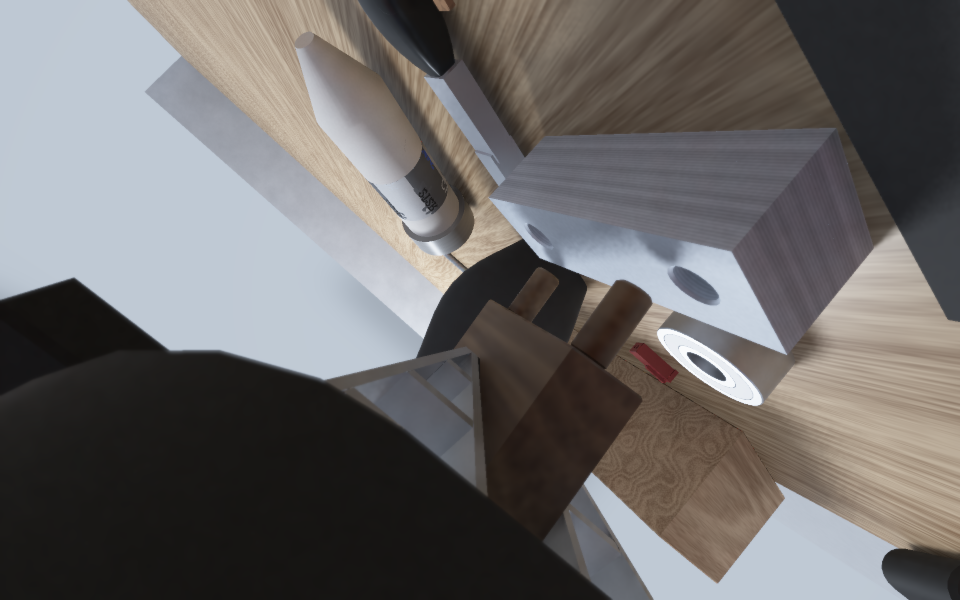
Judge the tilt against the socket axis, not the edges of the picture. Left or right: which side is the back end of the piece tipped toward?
Right

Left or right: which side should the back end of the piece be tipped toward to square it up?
Left

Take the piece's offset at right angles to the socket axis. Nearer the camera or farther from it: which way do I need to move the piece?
Nearer the camera.

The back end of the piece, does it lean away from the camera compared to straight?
Yes

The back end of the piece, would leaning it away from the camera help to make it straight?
No

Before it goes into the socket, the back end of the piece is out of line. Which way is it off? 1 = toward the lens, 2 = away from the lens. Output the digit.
2
